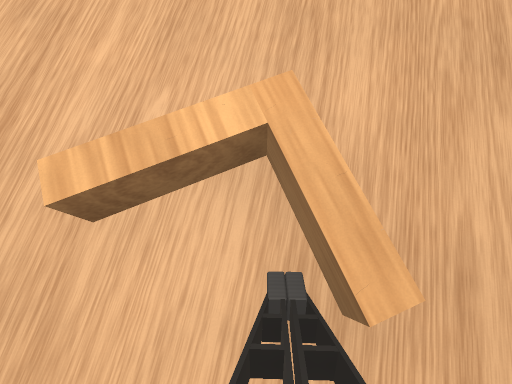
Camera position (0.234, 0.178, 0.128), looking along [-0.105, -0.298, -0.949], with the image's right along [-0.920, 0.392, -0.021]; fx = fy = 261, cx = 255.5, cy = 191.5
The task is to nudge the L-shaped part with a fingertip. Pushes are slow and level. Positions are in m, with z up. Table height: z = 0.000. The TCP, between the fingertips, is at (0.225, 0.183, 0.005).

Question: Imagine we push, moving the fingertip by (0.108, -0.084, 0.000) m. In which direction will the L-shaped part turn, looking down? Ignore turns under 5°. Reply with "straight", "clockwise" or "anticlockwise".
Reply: straight

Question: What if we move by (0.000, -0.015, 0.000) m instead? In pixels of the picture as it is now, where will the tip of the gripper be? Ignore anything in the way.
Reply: (270, 250)
